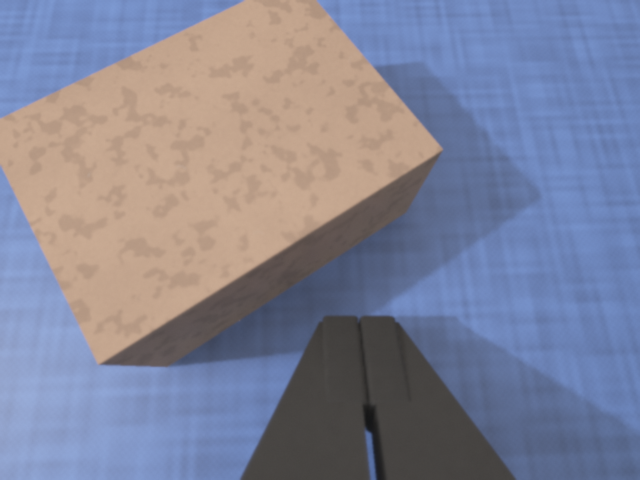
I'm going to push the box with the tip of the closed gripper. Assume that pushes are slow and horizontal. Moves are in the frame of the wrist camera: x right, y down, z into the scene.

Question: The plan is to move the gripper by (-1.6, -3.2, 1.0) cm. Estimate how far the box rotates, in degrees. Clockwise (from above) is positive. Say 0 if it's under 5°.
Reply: -12

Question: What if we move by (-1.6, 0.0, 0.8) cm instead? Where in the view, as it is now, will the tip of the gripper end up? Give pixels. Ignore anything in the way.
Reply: (288, 322)

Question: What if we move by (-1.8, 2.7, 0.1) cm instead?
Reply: (275, 448)

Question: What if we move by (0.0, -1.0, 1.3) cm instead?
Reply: (352, 281)

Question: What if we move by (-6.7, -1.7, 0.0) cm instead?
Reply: (54, 255)

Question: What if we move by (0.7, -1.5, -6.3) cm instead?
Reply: (542, 317)
